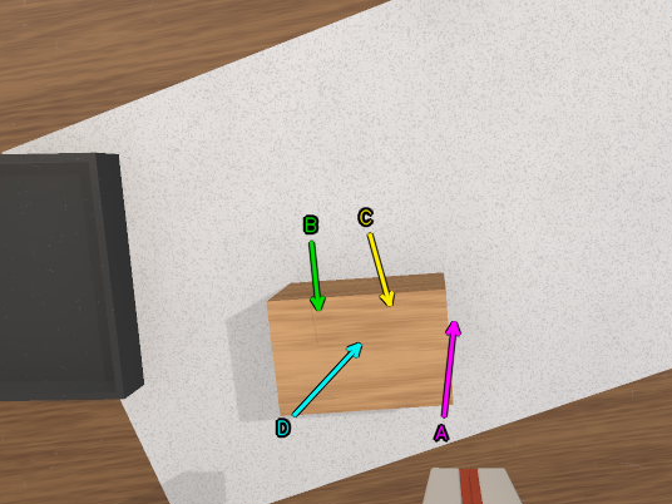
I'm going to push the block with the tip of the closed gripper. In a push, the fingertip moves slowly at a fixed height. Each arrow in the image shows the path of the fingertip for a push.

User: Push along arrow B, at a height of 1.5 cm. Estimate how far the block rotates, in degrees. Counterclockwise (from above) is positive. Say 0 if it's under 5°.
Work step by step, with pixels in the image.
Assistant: The push goes from [311, 242] to [318, 308].
In the image, it goes mostly down.
The center of mass is at [366, 340]. Projected to the push's height, it's at [368, 334].
The push's line passes left of the center of mass.
Pushing down, left of the center of mass, turns it counterclockwise.
Answer: 12
